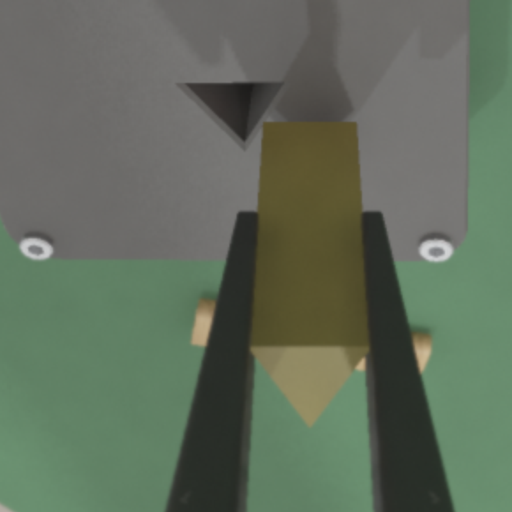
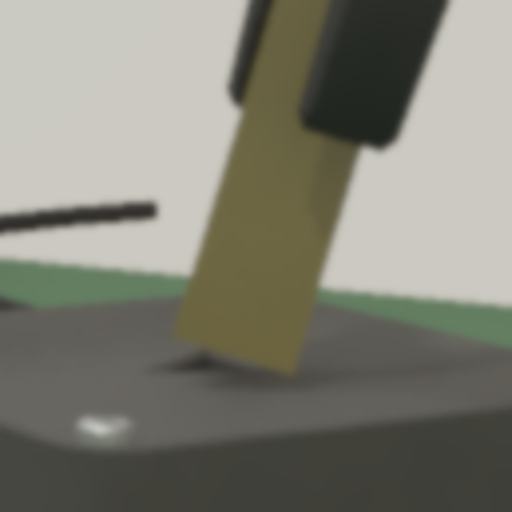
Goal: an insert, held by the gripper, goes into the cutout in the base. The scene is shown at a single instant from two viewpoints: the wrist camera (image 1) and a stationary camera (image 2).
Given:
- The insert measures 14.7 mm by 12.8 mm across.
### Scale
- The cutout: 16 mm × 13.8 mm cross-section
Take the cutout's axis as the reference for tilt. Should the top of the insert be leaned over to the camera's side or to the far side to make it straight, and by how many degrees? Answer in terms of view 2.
To the camera's side, 5 degrees.
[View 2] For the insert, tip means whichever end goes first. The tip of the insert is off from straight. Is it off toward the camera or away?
toward
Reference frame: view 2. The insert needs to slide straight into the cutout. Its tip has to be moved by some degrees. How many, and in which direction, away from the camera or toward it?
5 degrees, away from the camera.
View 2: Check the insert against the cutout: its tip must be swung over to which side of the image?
Right
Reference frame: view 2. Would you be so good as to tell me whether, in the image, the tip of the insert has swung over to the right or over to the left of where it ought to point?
It has swung 17° over to the left.
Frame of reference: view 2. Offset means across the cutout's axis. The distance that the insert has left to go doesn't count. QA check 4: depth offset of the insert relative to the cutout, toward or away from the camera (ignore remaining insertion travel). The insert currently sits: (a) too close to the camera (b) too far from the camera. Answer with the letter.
a
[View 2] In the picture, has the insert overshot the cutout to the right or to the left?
It has overshot to the right.
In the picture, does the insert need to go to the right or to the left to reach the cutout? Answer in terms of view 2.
It needs to go to the left.
